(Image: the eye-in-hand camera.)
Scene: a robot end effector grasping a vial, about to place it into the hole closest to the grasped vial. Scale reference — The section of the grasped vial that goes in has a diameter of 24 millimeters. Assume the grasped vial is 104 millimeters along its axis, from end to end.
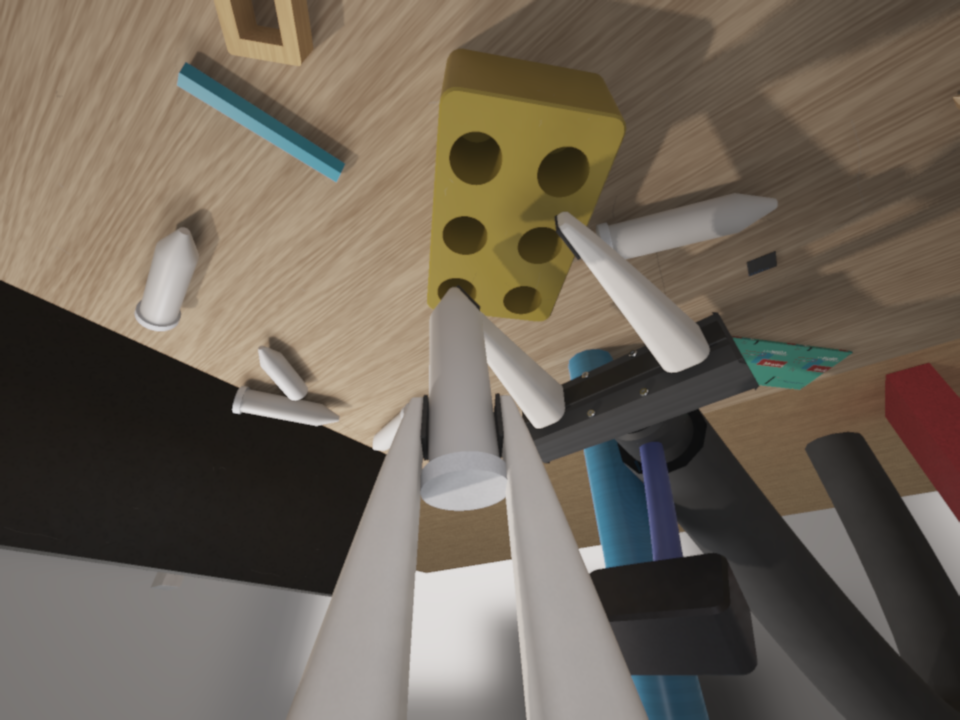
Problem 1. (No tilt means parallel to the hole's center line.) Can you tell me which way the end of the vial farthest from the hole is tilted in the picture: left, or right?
Right

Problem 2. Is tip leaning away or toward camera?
away

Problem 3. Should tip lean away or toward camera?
toward

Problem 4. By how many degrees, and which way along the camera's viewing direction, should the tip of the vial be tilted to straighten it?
5° toward the camera

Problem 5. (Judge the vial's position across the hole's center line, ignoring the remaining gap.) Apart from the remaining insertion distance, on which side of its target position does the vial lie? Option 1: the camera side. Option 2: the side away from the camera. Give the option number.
2

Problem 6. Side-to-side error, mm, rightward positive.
-4 mm
